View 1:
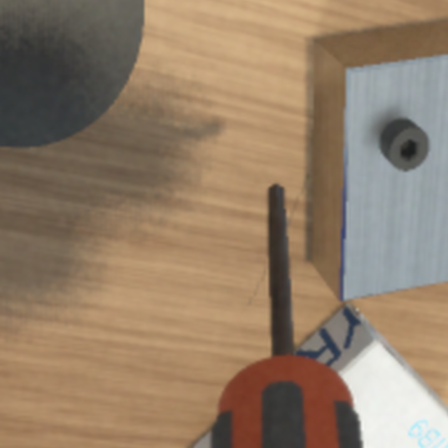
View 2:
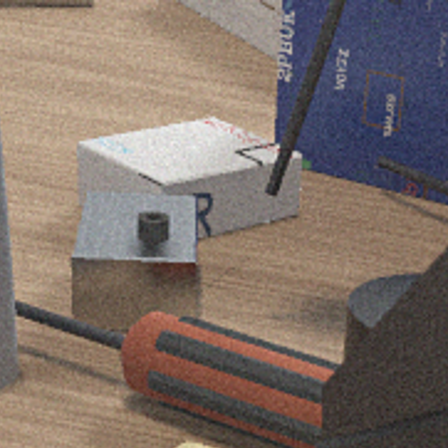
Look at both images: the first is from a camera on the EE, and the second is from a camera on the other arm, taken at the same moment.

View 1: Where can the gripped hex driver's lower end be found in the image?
(275, 192)

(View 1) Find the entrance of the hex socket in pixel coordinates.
(409, 149)

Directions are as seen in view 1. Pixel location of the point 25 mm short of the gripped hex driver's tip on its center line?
(278, 263)

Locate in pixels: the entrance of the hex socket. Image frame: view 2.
(153, 216)

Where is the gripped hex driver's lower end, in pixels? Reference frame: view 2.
(270, 194)

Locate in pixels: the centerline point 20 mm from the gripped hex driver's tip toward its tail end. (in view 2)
(299, 112)

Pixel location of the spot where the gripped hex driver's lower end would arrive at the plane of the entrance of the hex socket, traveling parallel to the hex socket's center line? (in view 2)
(269, 221)

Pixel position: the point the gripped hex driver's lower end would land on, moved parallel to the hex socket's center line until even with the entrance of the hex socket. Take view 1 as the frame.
(264, 177)

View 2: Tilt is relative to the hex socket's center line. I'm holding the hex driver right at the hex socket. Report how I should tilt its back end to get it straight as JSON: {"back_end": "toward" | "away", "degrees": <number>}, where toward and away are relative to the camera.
{"back_end": "toward", "degrees": 1.9}

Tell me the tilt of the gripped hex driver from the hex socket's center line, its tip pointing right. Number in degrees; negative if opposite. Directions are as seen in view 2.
-16.2

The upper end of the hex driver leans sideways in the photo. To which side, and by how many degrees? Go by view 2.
Right, 16.2°

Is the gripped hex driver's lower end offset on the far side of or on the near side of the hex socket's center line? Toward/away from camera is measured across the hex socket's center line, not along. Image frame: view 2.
far side

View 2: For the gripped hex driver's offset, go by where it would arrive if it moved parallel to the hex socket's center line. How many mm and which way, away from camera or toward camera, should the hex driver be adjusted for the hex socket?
1.2 mm toward the camera.

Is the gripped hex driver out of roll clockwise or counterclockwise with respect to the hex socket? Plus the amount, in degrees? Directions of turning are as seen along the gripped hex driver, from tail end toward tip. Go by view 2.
Can't tell exactly from this view: probably between 13.0° clockwise and 20.0° counterclockwise. A closer look or another angle would help.

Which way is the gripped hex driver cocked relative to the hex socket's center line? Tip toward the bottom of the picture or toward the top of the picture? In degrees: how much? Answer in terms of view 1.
2.3° up

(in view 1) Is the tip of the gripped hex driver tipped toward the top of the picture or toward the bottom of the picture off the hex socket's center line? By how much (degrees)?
2.3° up
